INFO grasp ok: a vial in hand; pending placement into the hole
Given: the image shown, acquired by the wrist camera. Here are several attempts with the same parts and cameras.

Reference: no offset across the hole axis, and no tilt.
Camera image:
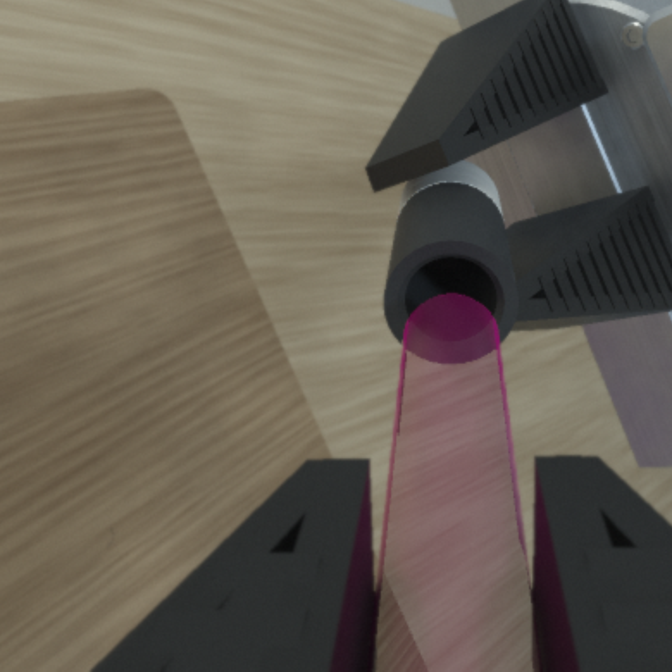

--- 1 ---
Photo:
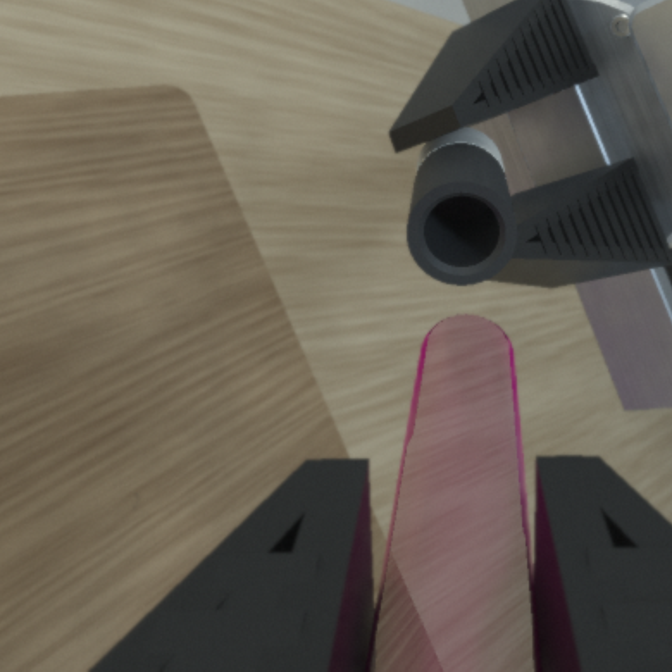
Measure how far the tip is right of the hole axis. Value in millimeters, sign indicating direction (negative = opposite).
0.2
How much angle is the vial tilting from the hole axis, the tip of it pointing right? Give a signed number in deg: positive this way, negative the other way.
2
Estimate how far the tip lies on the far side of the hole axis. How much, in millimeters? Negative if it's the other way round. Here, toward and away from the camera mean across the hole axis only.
3.1
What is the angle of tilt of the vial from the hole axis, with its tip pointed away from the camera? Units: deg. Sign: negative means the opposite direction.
4
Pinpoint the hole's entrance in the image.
(461, 234)
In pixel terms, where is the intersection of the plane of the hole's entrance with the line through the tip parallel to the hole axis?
(463, 254)

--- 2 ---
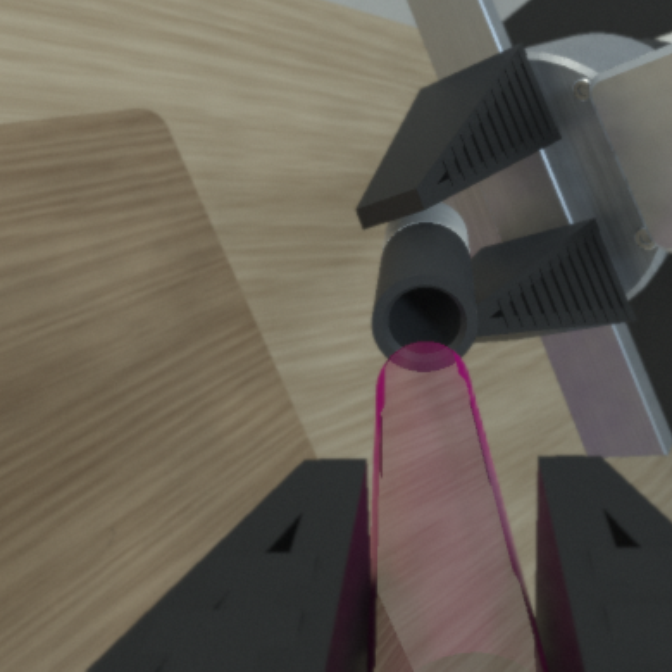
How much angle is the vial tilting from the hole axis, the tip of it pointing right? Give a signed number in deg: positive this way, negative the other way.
-4
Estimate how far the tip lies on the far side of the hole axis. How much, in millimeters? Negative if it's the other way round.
-8.8
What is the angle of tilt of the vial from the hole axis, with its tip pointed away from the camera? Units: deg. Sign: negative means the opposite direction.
11
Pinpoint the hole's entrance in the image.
(424, 324)
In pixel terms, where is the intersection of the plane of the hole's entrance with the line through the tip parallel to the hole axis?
(425, 268)

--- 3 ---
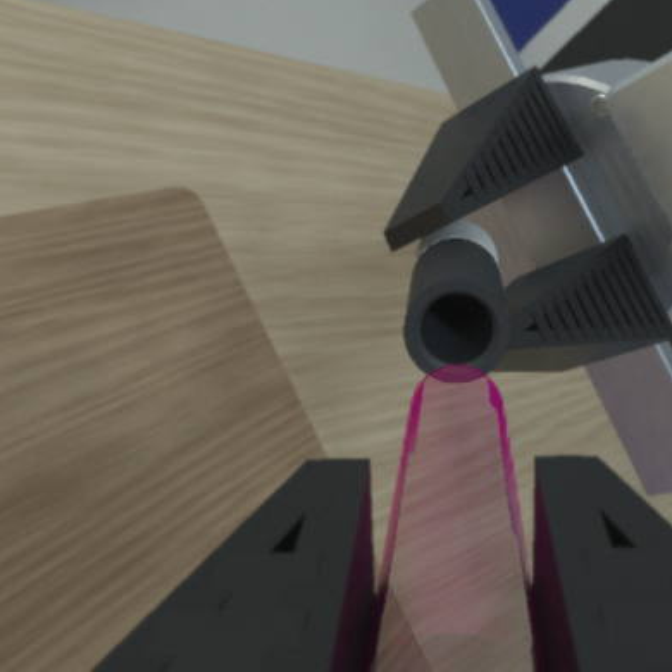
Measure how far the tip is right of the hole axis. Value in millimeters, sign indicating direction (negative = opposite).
-0.1
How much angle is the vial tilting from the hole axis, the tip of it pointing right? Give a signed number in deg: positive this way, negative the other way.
1
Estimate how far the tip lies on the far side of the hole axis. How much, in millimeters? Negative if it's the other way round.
-4.4
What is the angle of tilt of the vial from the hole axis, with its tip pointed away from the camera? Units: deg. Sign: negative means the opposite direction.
10
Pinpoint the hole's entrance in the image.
(456, 331)
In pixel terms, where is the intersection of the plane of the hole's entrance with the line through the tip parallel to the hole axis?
(456, 302)

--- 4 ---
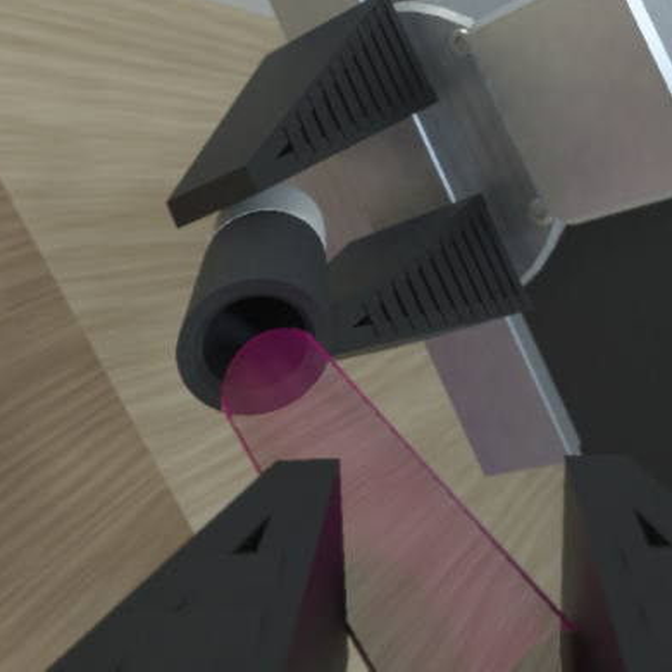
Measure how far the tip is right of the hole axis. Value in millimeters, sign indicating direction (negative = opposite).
1.7
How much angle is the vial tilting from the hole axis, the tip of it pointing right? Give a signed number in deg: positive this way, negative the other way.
-23
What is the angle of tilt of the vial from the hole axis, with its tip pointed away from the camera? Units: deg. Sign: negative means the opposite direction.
5
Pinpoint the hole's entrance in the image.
(255, 348)
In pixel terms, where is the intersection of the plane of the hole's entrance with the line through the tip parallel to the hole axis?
(272, 346)

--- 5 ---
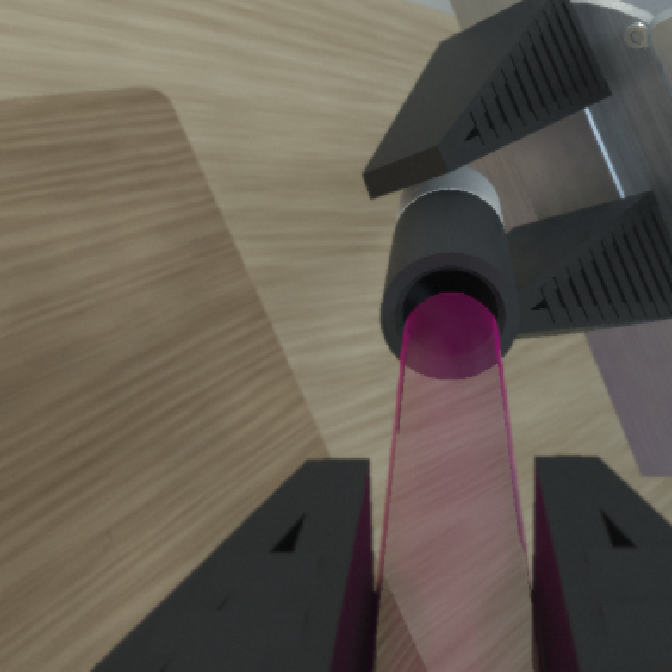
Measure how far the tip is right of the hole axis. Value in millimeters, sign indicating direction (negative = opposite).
0.1
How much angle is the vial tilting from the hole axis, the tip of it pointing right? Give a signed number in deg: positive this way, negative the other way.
0
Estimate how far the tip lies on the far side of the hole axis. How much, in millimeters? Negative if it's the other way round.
-0.2
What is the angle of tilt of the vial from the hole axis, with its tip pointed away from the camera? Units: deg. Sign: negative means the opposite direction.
0
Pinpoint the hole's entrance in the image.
(450, 317)
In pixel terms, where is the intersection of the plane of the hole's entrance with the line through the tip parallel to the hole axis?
(450, 316)

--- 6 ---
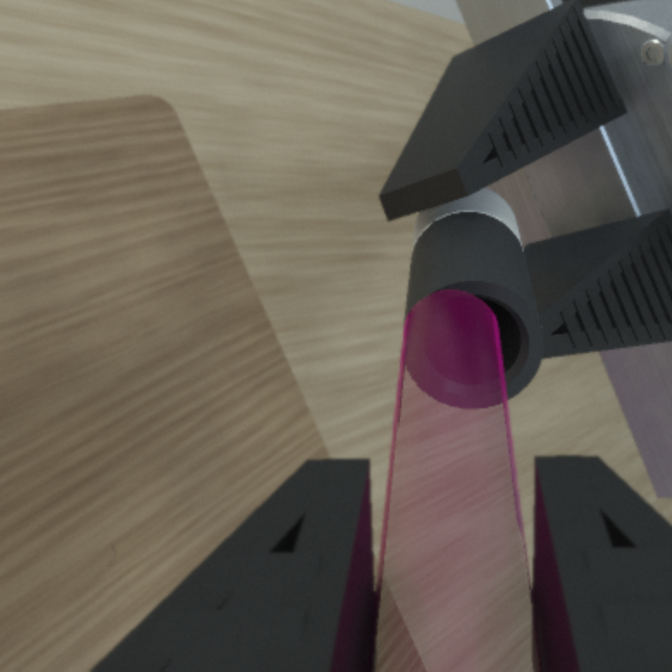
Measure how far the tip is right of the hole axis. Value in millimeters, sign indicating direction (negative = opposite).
-2.3
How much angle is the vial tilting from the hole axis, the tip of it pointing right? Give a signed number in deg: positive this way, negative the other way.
0
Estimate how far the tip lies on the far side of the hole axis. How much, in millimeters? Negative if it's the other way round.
-3.1
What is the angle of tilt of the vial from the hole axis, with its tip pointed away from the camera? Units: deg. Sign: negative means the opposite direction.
-1
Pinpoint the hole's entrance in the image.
(472, 346)
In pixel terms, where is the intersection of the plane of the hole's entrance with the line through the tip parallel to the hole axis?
(450, 321)

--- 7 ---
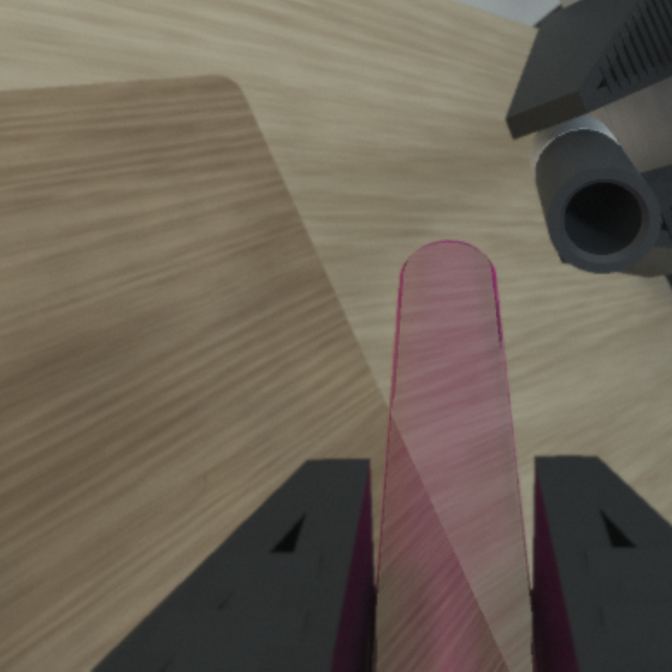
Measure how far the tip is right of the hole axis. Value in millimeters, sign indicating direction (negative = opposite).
-19.6
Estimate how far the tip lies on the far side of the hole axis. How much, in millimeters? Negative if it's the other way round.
-8.3
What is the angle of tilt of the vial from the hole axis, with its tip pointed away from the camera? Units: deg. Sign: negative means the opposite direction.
-14
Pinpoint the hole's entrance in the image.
(604, 221)
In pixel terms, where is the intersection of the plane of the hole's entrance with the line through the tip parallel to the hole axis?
(453, 193)
